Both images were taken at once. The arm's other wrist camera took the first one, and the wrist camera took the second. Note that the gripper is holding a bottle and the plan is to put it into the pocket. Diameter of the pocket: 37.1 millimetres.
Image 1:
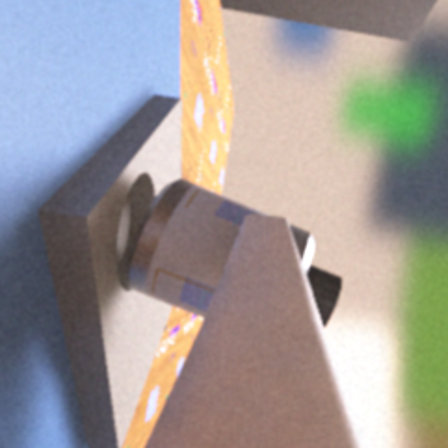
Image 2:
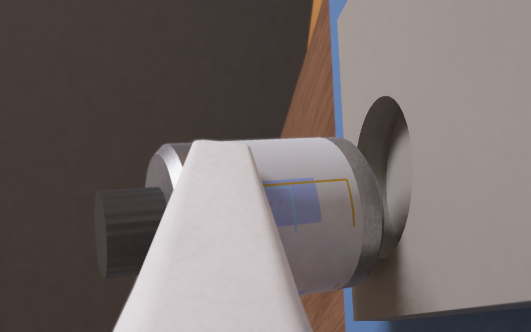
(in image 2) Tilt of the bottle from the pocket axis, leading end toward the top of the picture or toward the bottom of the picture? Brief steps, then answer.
Leading end at [346, 211]
50 mm back along its center line: [131, 231]
If it were straight, that would be at [128, 205]
The difference has a component of 23.1 px toward the bottom of the picture
At about 4.75 px/mm, that's 23.1 / 4.75 = 4.9 mm
Its rear end leans asin(4.9 / 50) = 6° that way, so its leading end points toward the top of the picture
So: Up

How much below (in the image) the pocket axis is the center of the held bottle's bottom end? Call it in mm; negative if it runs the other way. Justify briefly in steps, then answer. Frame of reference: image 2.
Leading end at [346, 211], pocket at [379, 176]
Gap along the axis ≈ 6.5 mm
Pushed straight in, it lands at [372, 211]
Its miss has a component of 35.2 px toward the bottom of the picture
Scale that way ≈ 4.3 px/mm
Offset = 35.2 / 4.3 = 8.2 mm
So: 8.2

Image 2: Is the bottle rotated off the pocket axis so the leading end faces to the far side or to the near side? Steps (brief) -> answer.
If it were straight, the bottle would be seen about 73° from end-on
It's seen about 59° from end-on
Its rear end leans 73 - 59 = 14° to the near side, so its leading end points to the far side
So: Far side

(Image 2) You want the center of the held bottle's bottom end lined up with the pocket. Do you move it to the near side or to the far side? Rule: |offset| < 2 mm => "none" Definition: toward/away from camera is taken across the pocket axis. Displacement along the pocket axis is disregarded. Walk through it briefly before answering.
Image 2: leading end at [346, 211], pocket at [379, 176]
Image 1: leading end at [153, 231], pocket at [138, 231]
Let g be the gap along the axis, d the offset away from image 2's camera, and s the offset downward in image 2
s ≈ 8.2 mm
In image 2 it looks 7.4 mm out along the axis: 0.94 g + 0.35 d - 0.01 s = 7.4
In image 1 it looks -0.7 mm across the axis (down is positive): -0.93 d + 0.37 s = -0.7
Solving: g = 6.5 mm, d = 4.0 mm
So: Near side
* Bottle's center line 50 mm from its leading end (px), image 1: [311, 296]
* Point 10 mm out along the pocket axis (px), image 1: [171, 236]
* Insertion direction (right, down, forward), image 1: [-0.99, -0.14, -0.08]
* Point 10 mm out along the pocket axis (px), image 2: [337, 175]
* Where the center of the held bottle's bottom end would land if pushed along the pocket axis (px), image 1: [130, 228]
